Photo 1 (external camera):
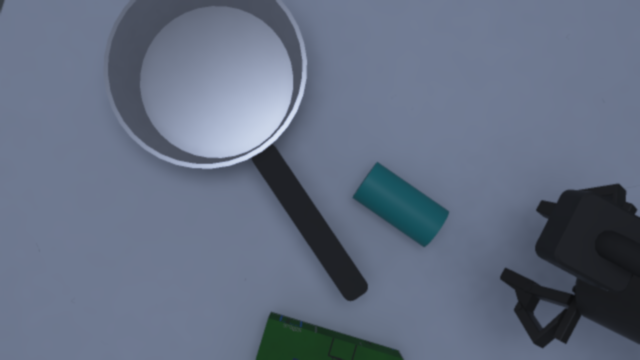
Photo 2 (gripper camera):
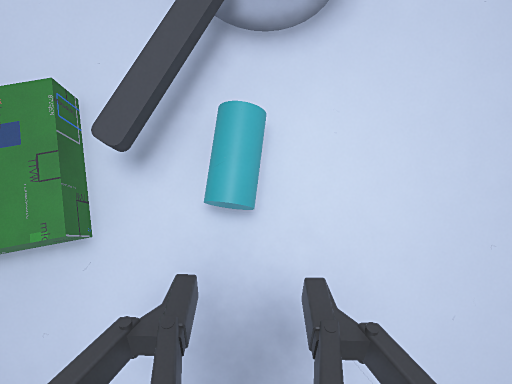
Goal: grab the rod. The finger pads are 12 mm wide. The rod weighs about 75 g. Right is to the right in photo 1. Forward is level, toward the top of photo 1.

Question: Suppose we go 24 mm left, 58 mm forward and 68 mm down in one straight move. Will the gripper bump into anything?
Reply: No
